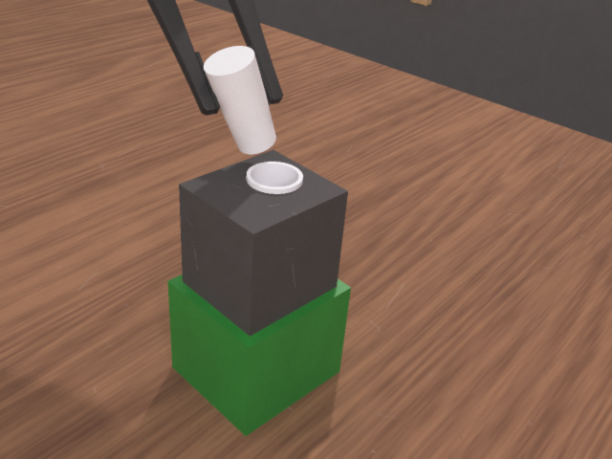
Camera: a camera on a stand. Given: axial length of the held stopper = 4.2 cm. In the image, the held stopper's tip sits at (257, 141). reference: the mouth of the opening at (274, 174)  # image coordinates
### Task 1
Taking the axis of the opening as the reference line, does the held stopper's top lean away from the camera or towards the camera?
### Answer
towards
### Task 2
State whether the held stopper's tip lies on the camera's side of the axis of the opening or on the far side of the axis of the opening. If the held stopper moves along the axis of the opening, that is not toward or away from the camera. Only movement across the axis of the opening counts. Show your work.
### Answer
Bottom at (257, 141), opening at (274, 174)
Gap along the axis ≈ 8.4 mm
Pushed straight in, it lands at (256, 158)
Its miss has a component of 15.9 px away from the camera
Scale that way ≈ 1.06 px/mm
Offset = 15.9 / 1.06 = 15.0 mm
Answer: far side
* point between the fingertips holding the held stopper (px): (244, 106)
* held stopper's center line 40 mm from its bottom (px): (230, 65)
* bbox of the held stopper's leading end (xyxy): [238, 129, 276, 154]
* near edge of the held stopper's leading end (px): (257, 153)
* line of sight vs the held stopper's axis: 55 deg
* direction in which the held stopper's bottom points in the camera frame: [0.22, 0.70, 0.68]
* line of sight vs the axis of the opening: 61 deg
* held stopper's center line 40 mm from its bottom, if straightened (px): (259, 55)
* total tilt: 20 deg
